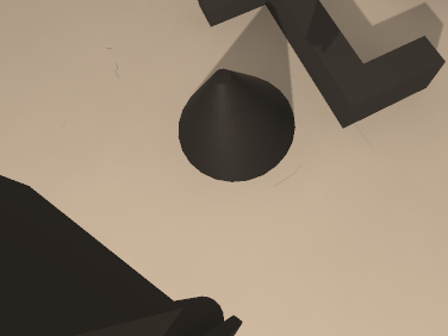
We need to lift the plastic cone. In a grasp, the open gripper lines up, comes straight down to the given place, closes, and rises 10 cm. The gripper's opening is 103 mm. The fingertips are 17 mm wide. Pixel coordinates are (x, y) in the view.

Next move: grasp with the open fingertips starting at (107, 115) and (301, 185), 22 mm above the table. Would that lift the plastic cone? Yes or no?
No
